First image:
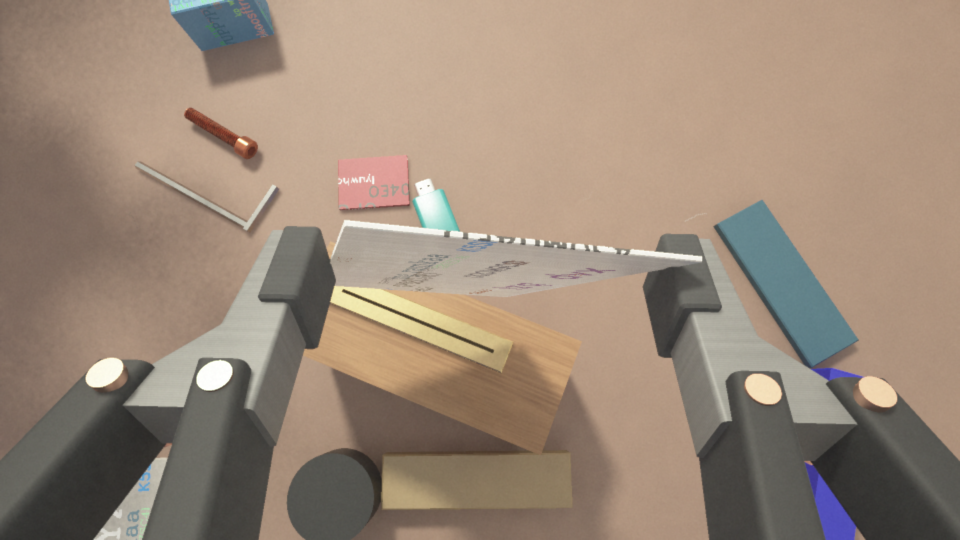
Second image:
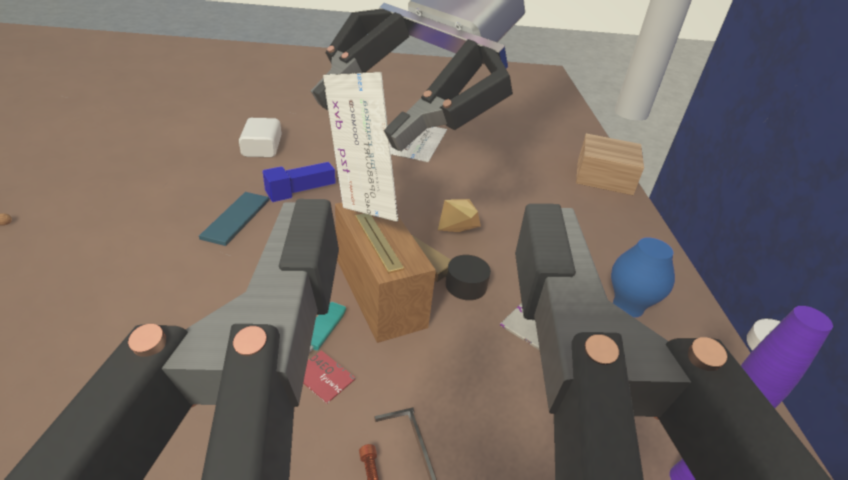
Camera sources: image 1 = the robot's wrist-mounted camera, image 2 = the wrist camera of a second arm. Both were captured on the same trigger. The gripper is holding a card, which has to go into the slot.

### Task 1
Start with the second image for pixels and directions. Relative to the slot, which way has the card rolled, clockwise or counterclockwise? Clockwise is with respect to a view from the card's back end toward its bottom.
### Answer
Counterclockwise

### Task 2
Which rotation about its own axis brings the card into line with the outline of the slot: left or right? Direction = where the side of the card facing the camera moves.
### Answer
Left

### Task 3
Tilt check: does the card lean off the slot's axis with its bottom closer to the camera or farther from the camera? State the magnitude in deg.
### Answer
Closer, 17°

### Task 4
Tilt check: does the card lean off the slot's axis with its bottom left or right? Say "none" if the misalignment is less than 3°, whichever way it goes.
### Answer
Right

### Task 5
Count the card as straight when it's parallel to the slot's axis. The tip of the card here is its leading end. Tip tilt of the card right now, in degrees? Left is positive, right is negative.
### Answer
-8°
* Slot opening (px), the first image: x=416, y=320
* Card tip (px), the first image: x=418, y=290
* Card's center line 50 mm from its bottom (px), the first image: x=468, y=271
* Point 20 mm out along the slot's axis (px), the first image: x=408, y=312
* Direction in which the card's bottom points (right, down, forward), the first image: [-0.31, 0.11, 0.94]
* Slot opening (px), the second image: x=378, y=239
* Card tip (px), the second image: x=369, y=214
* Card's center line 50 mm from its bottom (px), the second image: x=358, y=135
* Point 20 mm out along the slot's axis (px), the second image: x=379, y=215
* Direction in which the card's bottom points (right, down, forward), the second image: [0.09, 0.93, 0.36]
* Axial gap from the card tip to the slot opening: 22 mm
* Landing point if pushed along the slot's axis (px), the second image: x=368, y=241
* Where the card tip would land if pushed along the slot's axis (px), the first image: x=425, y=302

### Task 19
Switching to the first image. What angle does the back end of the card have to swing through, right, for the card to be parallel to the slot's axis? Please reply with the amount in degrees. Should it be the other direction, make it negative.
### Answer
-18

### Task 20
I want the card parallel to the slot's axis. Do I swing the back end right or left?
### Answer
Left
